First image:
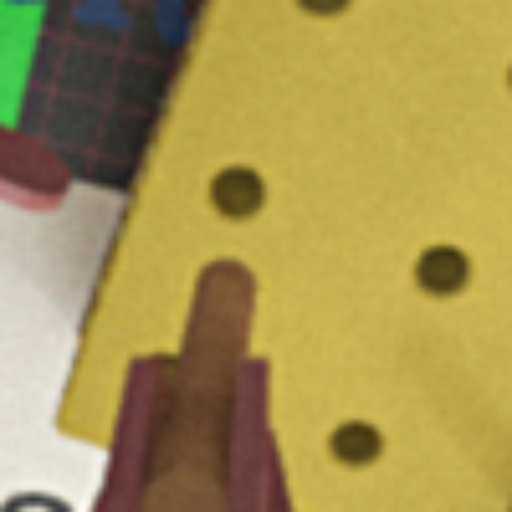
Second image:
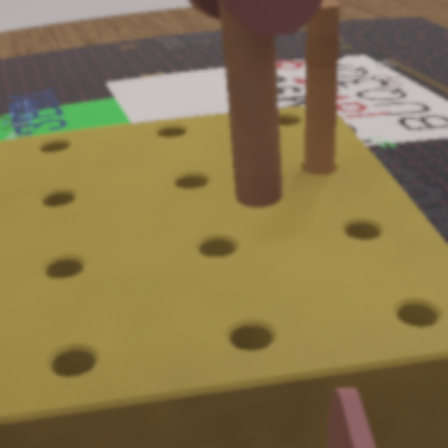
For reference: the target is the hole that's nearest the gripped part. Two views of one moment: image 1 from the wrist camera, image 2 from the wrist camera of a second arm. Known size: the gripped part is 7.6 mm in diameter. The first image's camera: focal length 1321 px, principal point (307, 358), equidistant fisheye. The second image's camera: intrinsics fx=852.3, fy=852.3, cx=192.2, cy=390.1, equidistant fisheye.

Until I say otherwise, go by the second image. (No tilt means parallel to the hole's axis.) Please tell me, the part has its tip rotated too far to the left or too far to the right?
Too far to the right.
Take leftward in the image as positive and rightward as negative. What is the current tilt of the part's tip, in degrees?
-3°
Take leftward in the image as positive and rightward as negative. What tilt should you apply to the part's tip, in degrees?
3°
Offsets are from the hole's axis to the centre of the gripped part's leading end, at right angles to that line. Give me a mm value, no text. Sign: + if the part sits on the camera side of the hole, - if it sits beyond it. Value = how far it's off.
-1.1
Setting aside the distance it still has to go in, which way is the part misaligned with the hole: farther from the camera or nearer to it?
Farther
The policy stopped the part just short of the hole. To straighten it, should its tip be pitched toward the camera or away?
Its tip should be pitched toward the camera.
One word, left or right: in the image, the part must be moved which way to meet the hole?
left
